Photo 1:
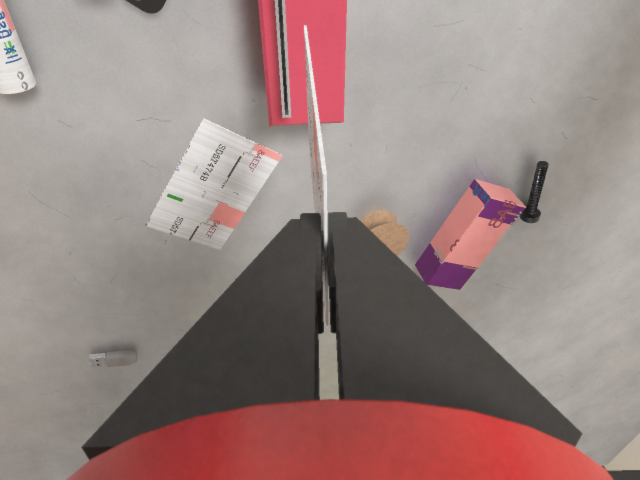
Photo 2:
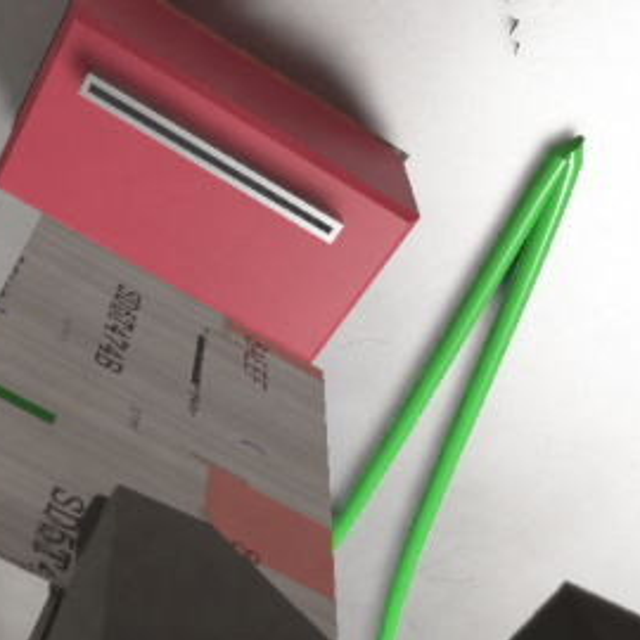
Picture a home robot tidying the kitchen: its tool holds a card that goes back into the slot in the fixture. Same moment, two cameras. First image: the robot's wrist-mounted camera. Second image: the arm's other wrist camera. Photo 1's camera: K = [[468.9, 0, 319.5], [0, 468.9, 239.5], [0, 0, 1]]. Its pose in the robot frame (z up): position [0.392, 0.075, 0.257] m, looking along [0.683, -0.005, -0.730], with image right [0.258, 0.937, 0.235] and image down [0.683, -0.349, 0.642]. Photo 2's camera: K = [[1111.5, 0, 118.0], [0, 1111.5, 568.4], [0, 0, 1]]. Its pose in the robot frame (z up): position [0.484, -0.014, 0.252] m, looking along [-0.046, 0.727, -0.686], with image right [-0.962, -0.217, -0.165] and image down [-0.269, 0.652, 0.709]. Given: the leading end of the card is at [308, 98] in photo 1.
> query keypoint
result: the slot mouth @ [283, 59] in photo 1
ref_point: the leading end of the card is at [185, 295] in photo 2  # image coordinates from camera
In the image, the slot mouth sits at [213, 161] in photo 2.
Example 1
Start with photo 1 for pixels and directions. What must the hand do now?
Tilt the card's tail end 2 degrees towards the camera, pivoting on its tip. Move the card 8.3 mm left. Then push it straight in.
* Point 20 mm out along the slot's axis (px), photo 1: [284, 76]
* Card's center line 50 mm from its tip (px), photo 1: [316, 176]
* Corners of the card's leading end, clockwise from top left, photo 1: [303, 29], [306, 29], [311, 155], [309, 155]
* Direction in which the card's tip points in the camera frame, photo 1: [-0.07, -0.69, 0.72]
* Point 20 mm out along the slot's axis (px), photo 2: [210, 198]
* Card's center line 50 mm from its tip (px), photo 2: [156, 445]
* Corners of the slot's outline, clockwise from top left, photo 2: [94, 84], [331, 226], [326, 233], [90, 92]
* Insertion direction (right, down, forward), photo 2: [0.10, -0.62, 0.78]
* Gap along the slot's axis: 44.5 mm
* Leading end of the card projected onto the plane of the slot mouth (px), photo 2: [196, 200]
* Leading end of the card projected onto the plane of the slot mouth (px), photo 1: [301, 56]
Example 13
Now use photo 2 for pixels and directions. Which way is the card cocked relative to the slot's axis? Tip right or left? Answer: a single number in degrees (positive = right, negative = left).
2
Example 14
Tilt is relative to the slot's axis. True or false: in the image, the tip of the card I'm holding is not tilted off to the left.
True
